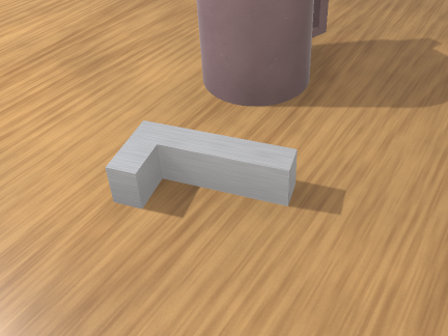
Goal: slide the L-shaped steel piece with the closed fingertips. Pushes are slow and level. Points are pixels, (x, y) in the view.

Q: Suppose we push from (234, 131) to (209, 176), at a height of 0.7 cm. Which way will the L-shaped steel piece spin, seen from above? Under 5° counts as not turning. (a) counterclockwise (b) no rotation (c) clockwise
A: c
